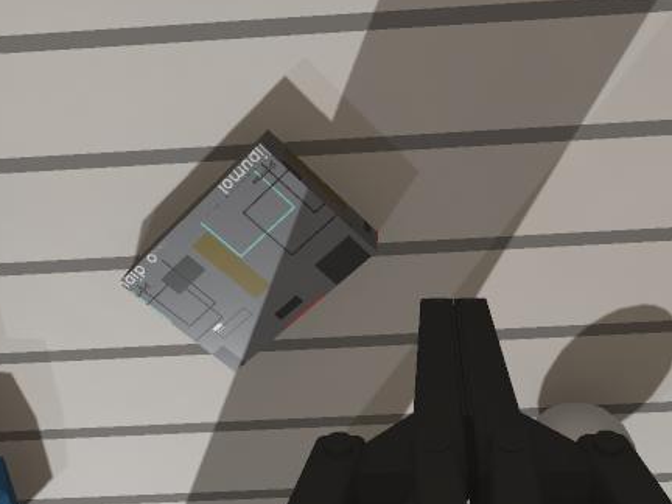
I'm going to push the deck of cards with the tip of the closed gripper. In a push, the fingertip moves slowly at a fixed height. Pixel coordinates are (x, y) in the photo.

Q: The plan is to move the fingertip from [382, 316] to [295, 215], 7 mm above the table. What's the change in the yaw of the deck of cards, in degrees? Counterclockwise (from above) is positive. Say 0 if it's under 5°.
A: 39
